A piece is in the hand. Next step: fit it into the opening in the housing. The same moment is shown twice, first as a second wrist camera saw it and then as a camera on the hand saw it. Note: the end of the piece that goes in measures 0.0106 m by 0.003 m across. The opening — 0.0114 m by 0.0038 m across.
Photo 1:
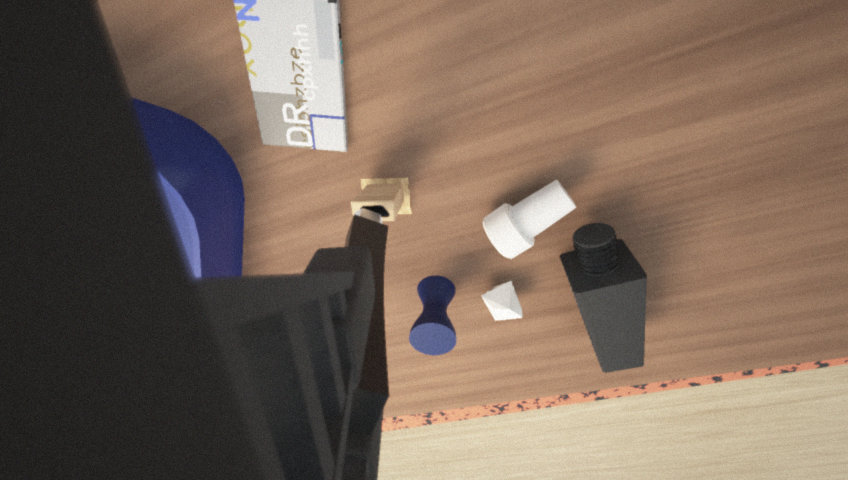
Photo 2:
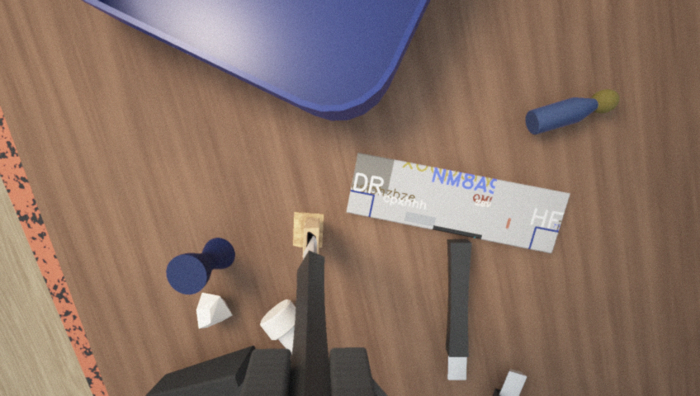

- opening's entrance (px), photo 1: (372, 211)
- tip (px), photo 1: (369, 214)
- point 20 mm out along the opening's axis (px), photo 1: (358, 232)
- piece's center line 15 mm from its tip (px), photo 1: (367, 229)
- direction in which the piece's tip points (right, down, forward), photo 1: [-0.09, -0.37, 0.92]
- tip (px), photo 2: (311, 245)
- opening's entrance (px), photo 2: (311, 243)
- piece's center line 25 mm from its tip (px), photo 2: (310, 275)
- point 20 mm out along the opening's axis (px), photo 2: (310, 257)
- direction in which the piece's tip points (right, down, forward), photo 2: [-0.12, -0.33, 0.94]
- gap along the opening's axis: 3.5 mm
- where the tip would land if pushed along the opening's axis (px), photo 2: (311, 243)
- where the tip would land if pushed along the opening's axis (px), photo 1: (372, 211)
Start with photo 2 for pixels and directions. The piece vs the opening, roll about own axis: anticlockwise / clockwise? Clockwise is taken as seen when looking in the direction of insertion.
clockwise
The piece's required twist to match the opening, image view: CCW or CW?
CCW
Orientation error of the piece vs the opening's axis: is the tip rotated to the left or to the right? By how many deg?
left, 1°
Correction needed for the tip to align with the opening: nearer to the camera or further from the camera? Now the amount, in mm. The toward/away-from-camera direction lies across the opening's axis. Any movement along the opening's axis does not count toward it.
further, 0.3 mm
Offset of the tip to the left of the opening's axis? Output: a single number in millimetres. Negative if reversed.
0.0
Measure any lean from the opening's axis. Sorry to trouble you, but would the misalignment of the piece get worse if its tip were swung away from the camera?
No
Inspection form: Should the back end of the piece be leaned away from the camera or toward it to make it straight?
The back end should be leaned 11° toward the camera.
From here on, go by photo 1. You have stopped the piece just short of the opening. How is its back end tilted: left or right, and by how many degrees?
Right, 11°
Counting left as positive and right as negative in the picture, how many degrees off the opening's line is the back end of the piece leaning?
-11°
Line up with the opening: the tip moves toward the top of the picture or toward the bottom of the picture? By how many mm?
0.0 mm
